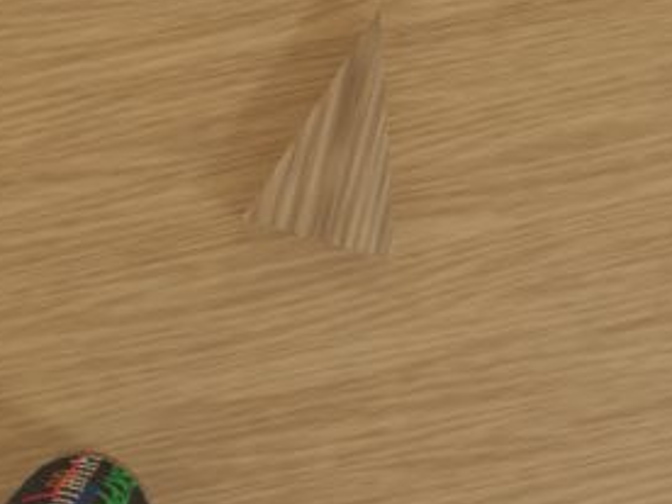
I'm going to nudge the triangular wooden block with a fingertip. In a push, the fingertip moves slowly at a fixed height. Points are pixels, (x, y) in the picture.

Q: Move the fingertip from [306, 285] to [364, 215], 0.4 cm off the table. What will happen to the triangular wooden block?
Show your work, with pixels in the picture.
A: In the picture, it goes mostly up.
The center of mass is at [337, 162].
The push's line passes right of the center of mass.
Pushing up, right of the center of mass, turns it counterclockwise.
Answer: It slides, and turns counterclockwise by about 20° (seen from above).
